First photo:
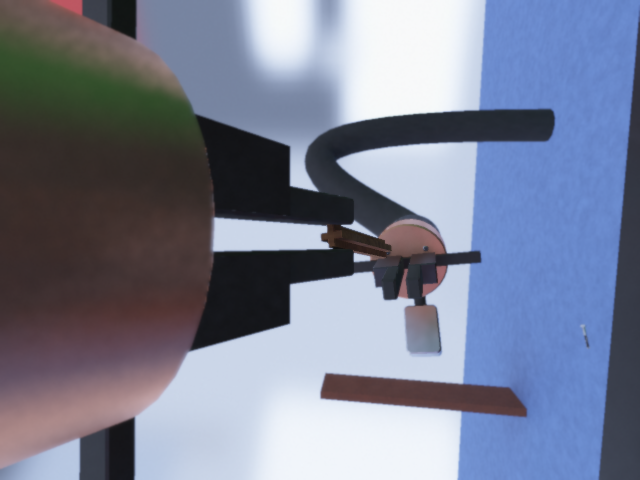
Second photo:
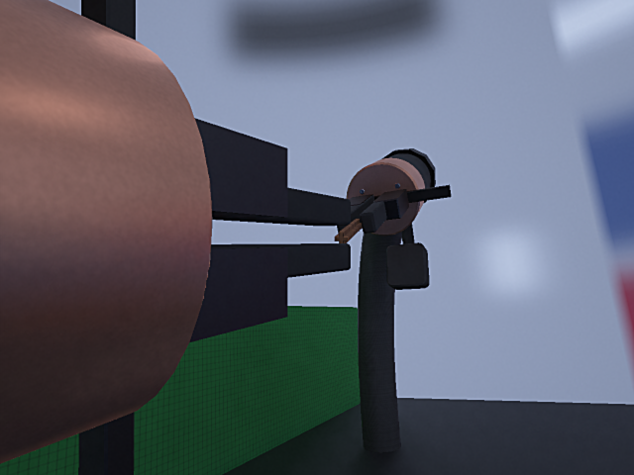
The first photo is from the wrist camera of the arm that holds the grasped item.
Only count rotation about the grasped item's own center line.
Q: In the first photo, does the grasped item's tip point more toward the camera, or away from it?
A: Away

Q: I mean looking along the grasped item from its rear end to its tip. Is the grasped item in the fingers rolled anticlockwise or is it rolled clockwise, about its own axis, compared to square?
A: Anticlockwise

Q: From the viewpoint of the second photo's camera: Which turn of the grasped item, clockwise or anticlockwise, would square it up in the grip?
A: Anticlockwise

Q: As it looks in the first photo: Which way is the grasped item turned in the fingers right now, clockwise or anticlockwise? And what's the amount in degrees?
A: 9° anticlockwise

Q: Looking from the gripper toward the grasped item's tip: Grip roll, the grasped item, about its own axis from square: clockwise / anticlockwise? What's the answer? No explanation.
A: Anticlockwise
